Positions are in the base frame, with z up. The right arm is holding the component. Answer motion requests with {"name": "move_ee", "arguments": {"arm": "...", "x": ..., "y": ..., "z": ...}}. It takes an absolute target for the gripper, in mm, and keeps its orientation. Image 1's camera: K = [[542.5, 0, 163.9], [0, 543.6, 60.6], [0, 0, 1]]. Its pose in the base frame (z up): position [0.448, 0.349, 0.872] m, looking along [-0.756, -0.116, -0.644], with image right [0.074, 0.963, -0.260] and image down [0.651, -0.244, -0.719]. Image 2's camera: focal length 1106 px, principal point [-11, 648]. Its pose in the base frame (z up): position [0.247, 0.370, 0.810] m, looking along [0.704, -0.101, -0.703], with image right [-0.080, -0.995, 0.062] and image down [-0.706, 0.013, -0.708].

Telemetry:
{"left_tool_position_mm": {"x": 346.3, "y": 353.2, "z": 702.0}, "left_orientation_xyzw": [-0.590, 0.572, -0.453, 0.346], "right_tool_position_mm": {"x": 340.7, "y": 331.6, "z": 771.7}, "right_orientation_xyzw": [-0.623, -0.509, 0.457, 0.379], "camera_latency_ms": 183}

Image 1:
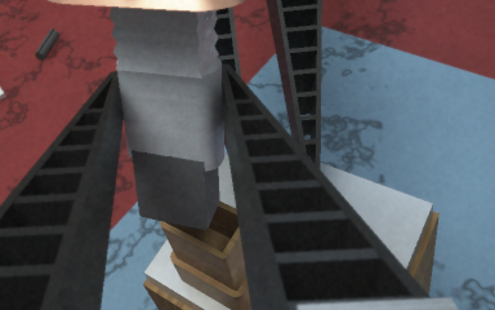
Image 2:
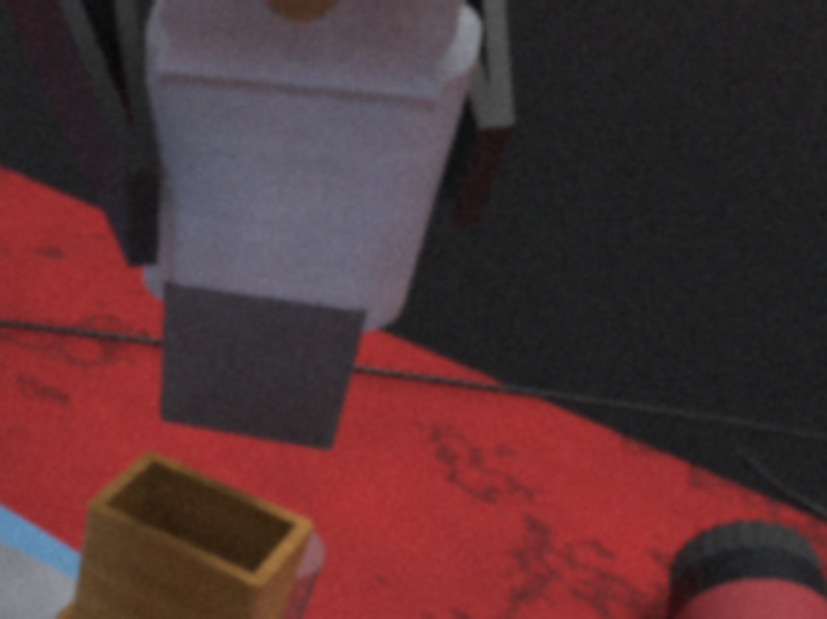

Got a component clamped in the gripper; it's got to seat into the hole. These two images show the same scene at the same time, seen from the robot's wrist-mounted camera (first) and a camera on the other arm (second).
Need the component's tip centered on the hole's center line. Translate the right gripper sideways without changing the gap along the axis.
{"name": "move_ee", "arguments": {"arm": "right", "x": 336.5, "y": 336.2, "z": 771.7}}
